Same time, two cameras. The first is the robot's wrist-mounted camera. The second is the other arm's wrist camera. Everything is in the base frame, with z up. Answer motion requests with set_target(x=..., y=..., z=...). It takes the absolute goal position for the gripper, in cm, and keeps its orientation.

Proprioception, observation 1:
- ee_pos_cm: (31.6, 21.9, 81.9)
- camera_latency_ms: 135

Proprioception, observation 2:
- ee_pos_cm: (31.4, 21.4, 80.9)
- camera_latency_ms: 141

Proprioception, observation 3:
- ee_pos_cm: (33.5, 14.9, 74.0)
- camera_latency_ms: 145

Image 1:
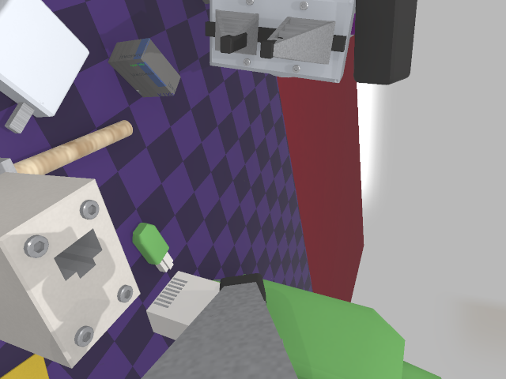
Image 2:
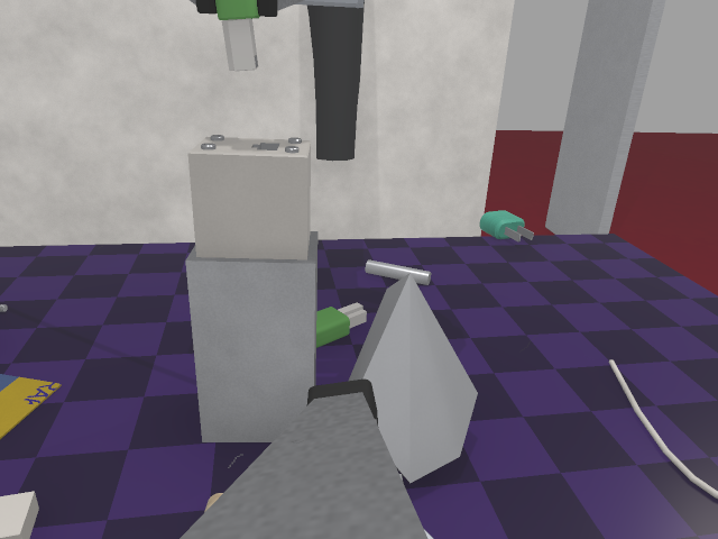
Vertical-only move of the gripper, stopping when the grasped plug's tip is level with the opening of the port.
set_target(x=33.5, y=14.9, z=71.5)
